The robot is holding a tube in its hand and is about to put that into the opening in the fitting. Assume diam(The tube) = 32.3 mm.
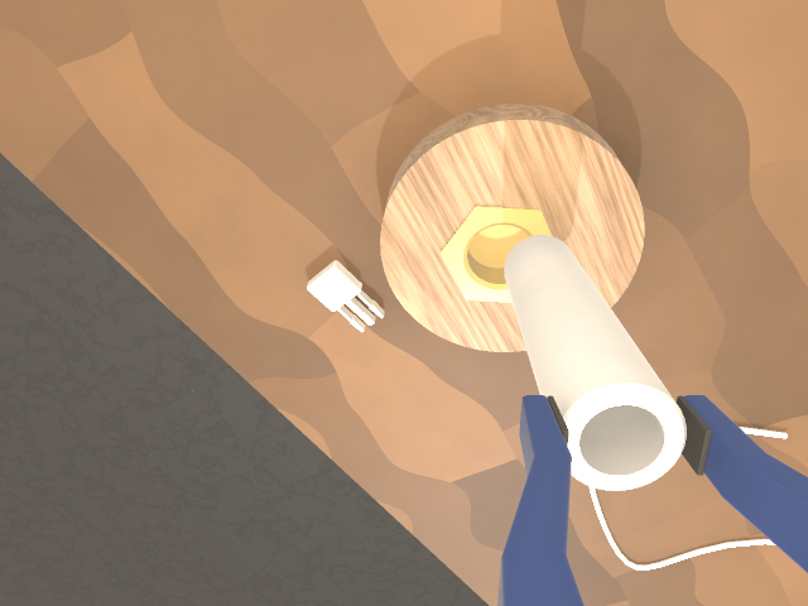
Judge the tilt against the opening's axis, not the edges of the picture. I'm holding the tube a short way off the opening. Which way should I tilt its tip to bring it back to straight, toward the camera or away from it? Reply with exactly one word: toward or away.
toward
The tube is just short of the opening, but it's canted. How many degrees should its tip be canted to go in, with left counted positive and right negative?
-3.7°
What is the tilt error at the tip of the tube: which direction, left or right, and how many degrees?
Left, 3.7°
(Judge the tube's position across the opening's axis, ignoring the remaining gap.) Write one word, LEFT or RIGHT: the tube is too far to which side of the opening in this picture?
RIGHT
